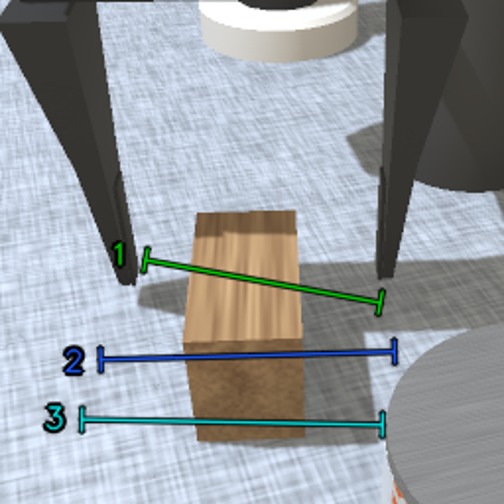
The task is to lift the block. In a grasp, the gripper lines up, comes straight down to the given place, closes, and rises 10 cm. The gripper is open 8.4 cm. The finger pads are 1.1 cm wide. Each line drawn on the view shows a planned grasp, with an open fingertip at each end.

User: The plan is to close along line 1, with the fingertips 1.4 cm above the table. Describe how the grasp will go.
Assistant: It's held firmly, and lifts cleanly.
